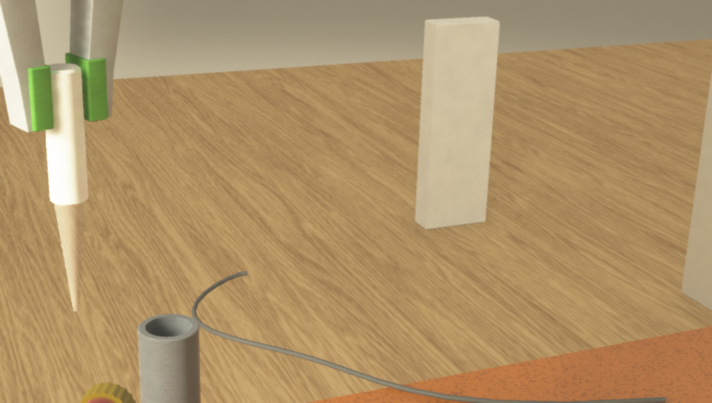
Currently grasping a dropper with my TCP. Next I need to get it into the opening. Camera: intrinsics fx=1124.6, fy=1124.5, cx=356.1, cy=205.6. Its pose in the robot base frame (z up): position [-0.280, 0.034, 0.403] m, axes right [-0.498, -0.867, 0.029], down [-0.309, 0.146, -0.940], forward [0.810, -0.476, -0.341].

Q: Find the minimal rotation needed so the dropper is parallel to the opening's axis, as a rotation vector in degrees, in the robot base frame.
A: [0, 0, 0]
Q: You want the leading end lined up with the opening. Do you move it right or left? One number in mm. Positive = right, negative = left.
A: 35.8
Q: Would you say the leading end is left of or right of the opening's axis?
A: left
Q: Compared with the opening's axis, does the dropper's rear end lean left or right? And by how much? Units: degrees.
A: 0 deg
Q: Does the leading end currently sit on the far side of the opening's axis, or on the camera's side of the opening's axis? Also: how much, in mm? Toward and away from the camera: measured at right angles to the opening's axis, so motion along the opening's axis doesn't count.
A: camera's side, 10.1 mm
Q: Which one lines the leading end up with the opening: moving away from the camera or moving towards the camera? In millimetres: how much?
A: away, 10.1 mm
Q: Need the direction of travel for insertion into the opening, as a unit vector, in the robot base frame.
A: [0.00, 0.00, -1.00]
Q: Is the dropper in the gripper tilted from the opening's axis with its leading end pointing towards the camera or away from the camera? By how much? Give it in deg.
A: 0 deg
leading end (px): [76, 310]
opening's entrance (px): [168, 326]
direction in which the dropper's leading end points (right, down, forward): [-0.03, 0.94, 0.34]
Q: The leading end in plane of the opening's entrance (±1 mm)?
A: no
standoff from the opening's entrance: 14.6 mm
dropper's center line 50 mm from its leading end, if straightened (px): [68, 189]
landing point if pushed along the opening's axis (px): [78, 343]
